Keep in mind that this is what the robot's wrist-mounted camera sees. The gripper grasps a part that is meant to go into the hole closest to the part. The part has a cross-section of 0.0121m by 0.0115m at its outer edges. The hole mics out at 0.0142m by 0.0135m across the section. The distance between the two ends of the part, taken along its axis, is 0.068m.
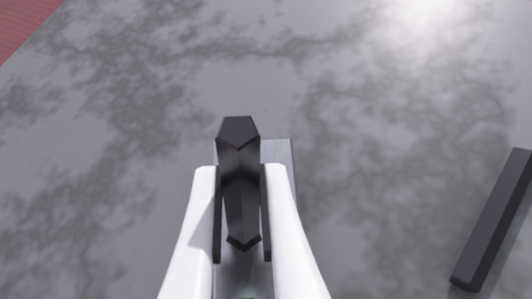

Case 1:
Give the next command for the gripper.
It's lined up and straight, so guide it straight in.
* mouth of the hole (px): [244, 234]
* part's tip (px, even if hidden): [243, 229]
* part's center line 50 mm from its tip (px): [239, 164]
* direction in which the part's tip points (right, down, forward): [0.02, 0.54, 0.84]
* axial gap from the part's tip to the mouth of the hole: 4 mm
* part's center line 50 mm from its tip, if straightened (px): [239, 164]
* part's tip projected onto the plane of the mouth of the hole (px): [244, 233]
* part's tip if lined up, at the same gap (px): [243, 230]
